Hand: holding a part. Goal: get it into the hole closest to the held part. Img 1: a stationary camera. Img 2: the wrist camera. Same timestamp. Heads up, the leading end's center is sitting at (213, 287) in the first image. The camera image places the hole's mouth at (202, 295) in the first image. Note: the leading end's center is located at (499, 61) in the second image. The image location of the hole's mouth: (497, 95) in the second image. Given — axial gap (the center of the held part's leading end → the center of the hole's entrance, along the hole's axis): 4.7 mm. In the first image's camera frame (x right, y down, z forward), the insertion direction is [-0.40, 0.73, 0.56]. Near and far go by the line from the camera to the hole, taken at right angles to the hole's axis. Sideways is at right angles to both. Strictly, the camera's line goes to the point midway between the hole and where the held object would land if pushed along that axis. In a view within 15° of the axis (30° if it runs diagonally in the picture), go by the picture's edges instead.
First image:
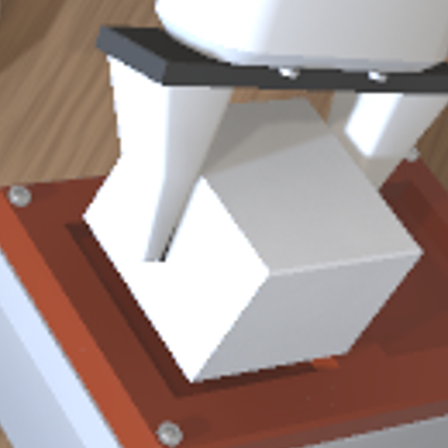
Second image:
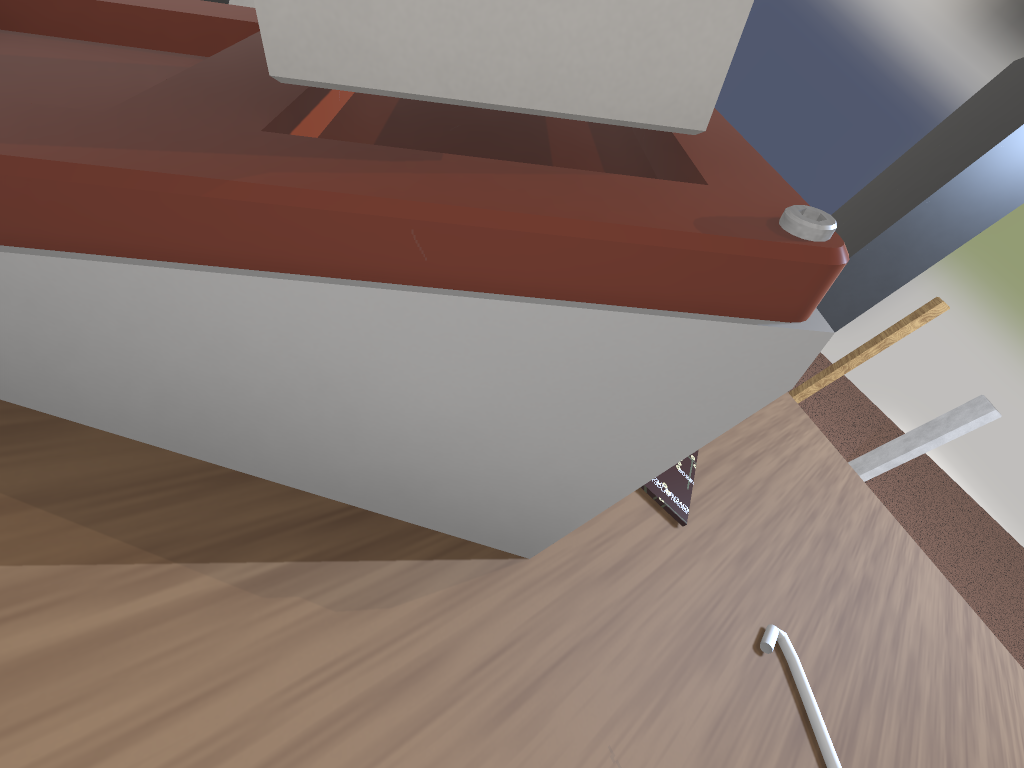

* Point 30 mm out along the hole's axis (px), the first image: (255, 218)
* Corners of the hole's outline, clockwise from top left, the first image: (63, 223), (225, 203), (339, 366), (175, 398)
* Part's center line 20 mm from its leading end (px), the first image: (249, 235)
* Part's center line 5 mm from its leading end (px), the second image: (502, 23)
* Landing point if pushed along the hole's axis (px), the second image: (496, 92)
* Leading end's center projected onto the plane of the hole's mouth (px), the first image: (205, 298)
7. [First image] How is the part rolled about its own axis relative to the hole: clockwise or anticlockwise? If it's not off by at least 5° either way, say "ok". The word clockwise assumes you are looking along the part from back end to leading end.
ok
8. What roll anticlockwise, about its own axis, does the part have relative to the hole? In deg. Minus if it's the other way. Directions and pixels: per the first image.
0
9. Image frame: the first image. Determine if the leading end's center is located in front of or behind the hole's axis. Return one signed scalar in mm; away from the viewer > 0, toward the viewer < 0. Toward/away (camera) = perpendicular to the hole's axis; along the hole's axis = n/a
-0.4
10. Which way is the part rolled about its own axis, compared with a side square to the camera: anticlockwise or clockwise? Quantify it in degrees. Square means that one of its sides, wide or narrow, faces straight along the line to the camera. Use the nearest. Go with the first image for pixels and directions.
Clockwise, 32°
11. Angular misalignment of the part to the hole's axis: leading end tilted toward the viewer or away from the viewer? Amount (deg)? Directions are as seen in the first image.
0°
